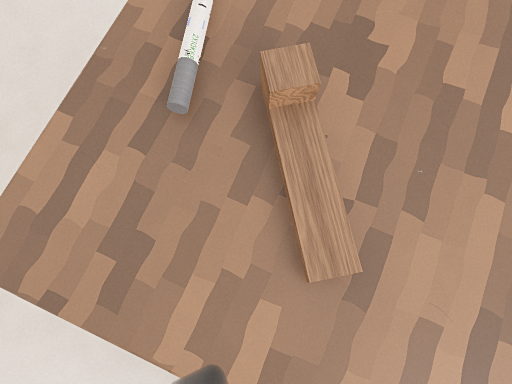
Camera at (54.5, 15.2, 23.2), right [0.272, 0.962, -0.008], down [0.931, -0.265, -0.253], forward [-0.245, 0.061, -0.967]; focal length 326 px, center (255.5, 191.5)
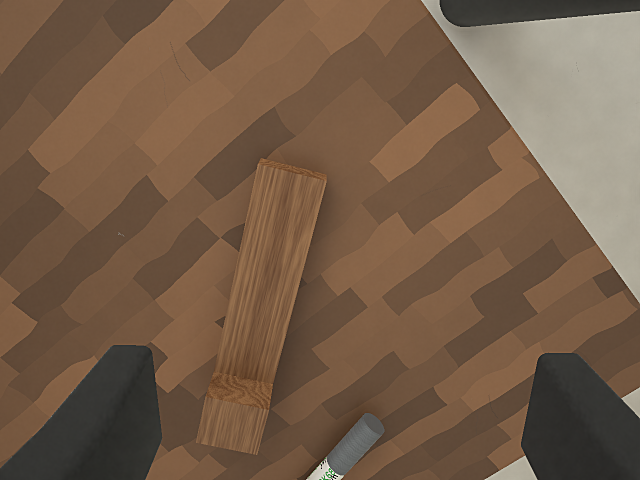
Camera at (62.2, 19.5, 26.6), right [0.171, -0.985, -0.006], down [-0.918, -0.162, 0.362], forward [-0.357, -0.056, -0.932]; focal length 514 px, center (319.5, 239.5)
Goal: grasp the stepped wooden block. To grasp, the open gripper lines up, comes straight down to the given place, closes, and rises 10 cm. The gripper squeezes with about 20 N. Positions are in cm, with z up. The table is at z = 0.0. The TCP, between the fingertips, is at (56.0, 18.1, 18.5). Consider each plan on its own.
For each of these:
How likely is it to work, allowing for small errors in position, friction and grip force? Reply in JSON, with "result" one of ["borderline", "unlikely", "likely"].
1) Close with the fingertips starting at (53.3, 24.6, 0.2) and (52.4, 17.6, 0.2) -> {"result": "likely"}
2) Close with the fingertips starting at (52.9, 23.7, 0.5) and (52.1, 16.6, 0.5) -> {"result": "likely"}
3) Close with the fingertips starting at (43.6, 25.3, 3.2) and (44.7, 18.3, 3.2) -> {"result": "unlikely"}
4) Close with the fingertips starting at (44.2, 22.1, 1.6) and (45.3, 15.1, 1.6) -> {"result": "unlikely"}
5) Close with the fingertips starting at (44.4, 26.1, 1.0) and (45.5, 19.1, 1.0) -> {"result": "unlikely"}
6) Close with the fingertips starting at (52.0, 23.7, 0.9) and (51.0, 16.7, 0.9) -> {"result": "likely"}
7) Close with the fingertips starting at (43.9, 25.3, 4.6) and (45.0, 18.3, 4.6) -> {"result": "unlikely"}
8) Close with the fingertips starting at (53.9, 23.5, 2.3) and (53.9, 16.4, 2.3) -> {"result": "unlikely"}
